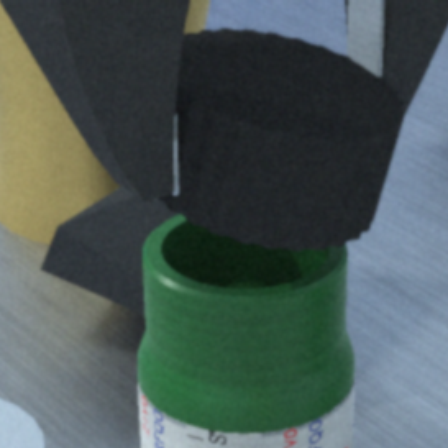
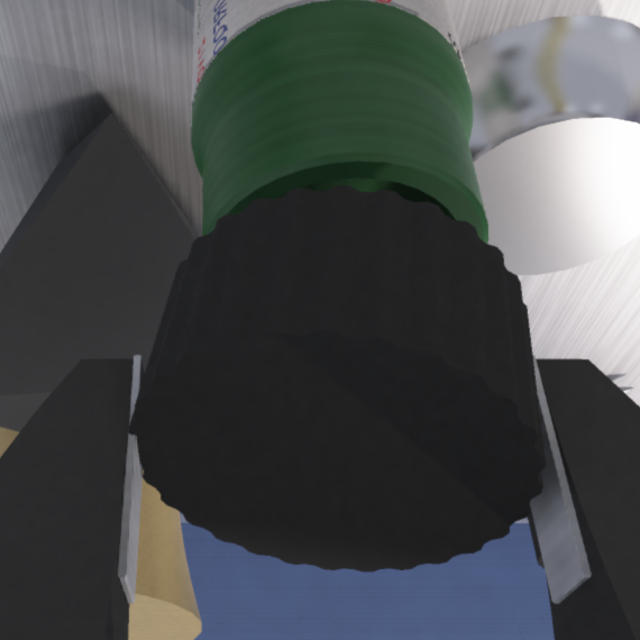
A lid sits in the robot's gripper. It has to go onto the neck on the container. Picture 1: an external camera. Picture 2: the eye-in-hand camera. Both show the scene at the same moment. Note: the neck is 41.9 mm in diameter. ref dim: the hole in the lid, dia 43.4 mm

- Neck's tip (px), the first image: (245, 247)
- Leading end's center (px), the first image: (258, 188)
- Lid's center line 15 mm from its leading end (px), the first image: (275, 120)
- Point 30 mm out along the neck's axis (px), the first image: (244, 109)
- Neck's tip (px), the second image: (343, 262)
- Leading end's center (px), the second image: (341, 329)
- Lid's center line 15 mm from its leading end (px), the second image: (333, 416)
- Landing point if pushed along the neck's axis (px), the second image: (334, 251)
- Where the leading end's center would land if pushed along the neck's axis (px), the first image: (259, 249)
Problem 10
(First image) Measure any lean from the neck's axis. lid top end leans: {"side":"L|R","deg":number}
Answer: {"side":"R","deg":13}
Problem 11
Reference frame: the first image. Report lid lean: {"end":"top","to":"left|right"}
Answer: {"end":"top","to":"right"}
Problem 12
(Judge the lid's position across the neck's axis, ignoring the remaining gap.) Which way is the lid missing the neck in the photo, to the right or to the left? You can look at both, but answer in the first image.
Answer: It's missing it to the right.
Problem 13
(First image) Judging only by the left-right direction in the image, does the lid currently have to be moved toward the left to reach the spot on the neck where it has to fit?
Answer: Yes
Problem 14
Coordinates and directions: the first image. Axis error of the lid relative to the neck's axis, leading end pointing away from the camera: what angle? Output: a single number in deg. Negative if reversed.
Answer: 1
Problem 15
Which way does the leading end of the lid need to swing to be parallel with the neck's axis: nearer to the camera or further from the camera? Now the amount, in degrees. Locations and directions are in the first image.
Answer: 1 deg nearer
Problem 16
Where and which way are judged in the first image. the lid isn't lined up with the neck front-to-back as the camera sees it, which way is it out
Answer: forward, toward the camera
